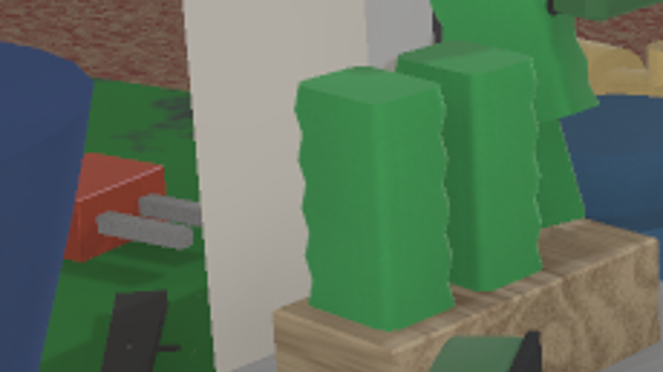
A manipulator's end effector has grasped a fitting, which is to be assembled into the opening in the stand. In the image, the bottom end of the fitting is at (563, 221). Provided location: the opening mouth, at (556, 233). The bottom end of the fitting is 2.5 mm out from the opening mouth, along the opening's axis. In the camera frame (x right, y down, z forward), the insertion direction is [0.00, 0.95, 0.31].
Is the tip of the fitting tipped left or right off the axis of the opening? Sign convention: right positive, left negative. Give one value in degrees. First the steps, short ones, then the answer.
Tip at (563, 221)
30 mm back along its center line: (504, 14)
If it were straight, that would be at (558, 13)
The difference has a component of 54.4 px left
At about 7.34 px/mm, that's 54.4 / 7.34 = 7.4 mm
Its top leans asin(7.4 / 30) = 14° that way, so its tip points right
Answer: +14
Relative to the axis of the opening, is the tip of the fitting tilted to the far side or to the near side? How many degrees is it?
15° to the near side
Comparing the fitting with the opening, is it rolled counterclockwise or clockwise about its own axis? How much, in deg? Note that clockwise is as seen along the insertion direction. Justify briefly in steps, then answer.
Across its tip, its midline runs from (537, 228) to (590, 215)
Matched to the opening, that would run from (543, 225) to (584, 217)
So it's rolled about 22° counterclockwise
Answer: 22° counterclockwise
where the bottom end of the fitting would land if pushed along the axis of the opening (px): (564, 238)
